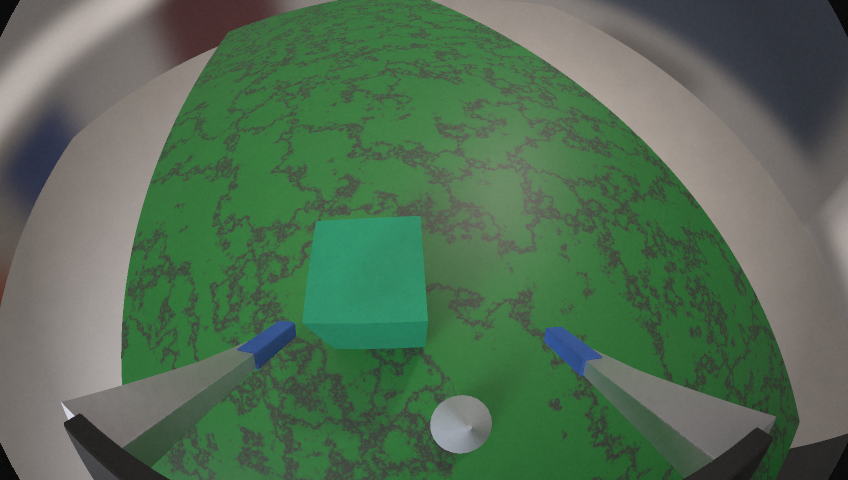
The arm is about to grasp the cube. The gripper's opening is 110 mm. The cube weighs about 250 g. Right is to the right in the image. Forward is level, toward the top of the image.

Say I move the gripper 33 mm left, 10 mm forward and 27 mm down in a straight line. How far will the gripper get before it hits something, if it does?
All the way
